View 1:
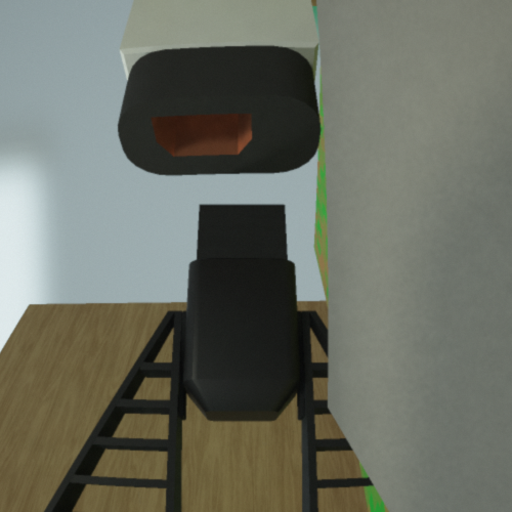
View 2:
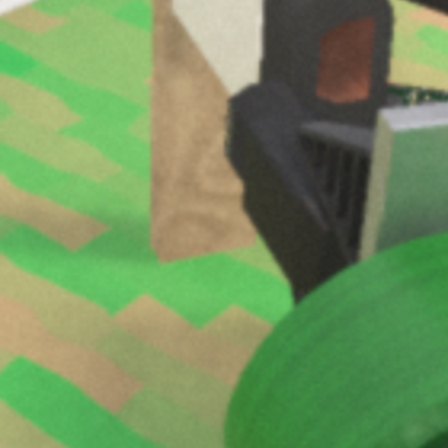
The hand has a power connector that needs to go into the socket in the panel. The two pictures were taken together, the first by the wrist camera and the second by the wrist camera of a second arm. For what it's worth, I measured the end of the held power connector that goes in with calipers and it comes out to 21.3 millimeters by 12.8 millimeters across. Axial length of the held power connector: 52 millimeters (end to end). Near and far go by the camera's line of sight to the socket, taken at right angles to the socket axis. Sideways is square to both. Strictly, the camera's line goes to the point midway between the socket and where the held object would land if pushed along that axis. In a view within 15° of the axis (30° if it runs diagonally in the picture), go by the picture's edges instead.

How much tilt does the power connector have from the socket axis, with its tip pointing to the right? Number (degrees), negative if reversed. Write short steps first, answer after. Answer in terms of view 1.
Tip at [242, 218]
50 mm back along its center line: [241, 409]
If it were straight, that would be at [241, 409]
The difference has a component of 0.0 px to the left
At about 4.58 px/mm, that's 0.0 / 4.58 = 0.0 mm
Its tail end leans asin(0.0 / 50) = 0° that way
Answer: 0

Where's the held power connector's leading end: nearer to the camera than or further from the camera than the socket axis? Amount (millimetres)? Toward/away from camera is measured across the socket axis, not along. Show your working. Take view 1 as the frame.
View 1: tip at [242, 218], socket at [203, 135]
View 2: tip at [251, 122], socket at [345, 62]
Let g be the gap along the axis, d the offset away from view 1's camera, and s the offset to the right in view 1
s ≈ 9.9 mm
In view 1 it looks 20.7 mm out along the axis: 0.72 g + 0.69 d - 0.04 s = 20.7
In view 2 it looks -3.1 mm out along the axis: 0.63 g - 0.51 d + 0.58 s = -3.1
Solving: g = 5.8 mm, d = 24.5 mm
Answer: 24.5 mm further

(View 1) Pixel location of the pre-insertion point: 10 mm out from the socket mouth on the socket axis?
[201, 168]

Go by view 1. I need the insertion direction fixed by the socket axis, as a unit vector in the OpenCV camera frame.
[0.00, -0.91, 0.42]

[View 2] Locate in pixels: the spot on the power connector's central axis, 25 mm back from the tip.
[293, 183]

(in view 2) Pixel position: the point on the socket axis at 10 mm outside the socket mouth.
[363, 83]

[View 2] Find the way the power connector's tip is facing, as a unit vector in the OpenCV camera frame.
[-0.30, -0.45, 0.84]

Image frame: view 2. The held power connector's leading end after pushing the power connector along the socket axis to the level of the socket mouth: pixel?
[242, 109]

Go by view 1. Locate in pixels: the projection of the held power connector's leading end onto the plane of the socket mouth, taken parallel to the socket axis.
[242, 200]
